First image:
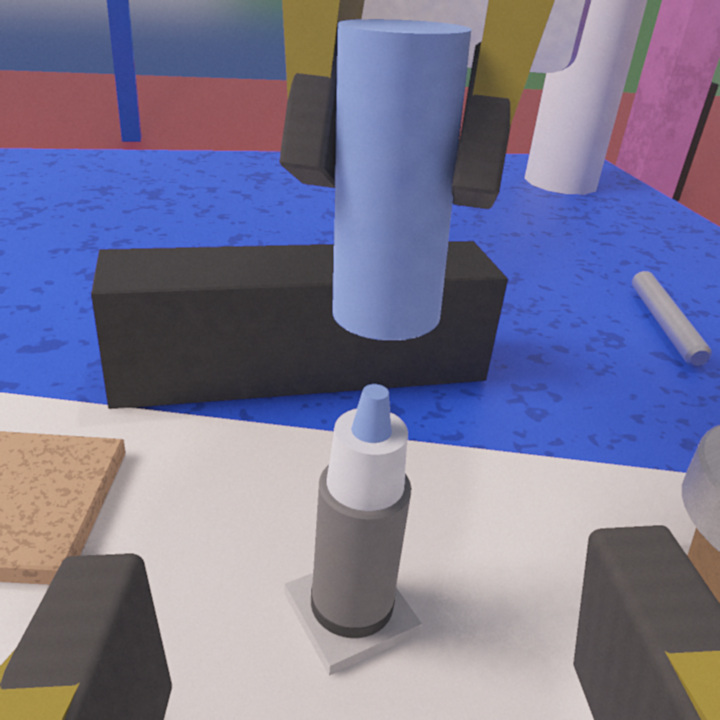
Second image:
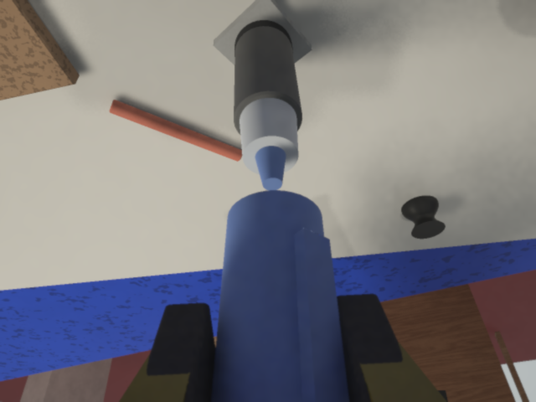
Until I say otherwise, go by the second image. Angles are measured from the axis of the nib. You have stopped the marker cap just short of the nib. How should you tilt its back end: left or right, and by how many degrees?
Right, 3°

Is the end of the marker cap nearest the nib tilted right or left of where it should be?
right

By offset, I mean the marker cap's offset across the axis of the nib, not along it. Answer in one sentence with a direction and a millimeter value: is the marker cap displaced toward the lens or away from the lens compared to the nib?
It is displaced 5.0 mm toward the lens.

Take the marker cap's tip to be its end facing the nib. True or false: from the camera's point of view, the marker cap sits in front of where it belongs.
True
